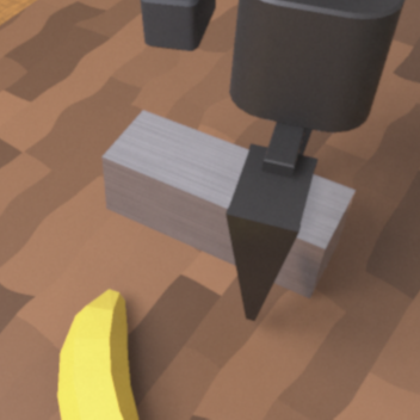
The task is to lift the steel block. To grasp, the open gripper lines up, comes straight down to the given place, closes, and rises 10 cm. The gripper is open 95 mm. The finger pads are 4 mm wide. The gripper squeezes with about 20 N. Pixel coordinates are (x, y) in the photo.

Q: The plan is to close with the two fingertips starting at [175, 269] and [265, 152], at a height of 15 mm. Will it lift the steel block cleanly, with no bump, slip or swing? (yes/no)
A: yes
